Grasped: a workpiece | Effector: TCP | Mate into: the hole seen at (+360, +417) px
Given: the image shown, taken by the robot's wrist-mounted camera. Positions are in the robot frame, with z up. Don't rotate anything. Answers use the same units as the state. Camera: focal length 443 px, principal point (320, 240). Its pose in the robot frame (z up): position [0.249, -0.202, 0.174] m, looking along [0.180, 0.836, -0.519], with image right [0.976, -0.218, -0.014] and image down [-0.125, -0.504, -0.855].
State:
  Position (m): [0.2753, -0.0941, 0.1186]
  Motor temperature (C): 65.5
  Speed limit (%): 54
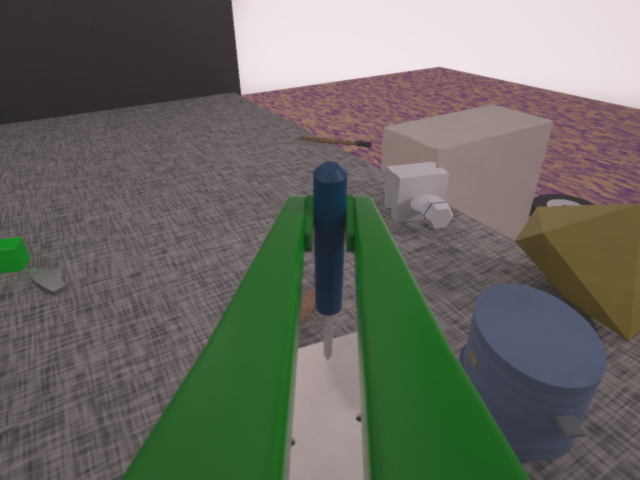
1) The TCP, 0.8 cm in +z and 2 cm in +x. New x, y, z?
[0.2953, -0.0941, 0.1266]
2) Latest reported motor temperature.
65.5 C
